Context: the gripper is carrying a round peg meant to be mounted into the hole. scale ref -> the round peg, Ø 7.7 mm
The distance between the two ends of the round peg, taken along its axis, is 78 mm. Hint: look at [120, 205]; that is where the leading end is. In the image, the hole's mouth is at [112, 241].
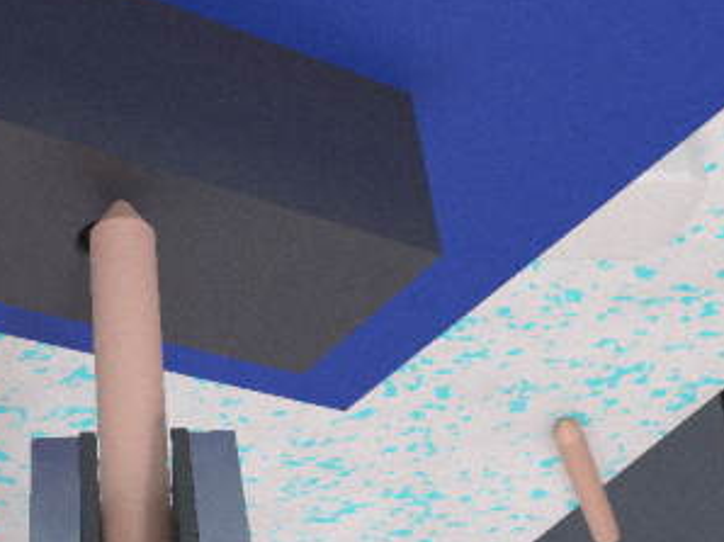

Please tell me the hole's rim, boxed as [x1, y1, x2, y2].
[78, 220, 146, 260]

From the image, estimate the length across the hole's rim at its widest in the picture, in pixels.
68 px

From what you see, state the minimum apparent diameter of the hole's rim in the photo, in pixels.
40 px

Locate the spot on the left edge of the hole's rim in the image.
[78, 243]

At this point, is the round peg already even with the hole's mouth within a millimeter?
yes

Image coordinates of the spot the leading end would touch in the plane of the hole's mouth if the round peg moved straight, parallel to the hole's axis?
[120, 203]

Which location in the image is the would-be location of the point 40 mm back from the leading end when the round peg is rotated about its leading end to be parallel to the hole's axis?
[150, 507]

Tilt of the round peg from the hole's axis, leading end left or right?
right

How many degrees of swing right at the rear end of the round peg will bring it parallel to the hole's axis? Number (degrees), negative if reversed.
2

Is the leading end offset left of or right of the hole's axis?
right

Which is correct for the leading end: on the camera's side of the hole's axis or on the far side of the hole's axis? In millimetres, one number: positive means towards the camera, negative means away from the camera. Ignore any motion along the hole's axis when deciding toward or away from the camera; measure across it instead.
7.3

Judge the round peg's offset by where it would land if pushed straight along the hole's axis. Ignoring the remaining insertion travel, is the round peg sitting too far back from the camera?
No.
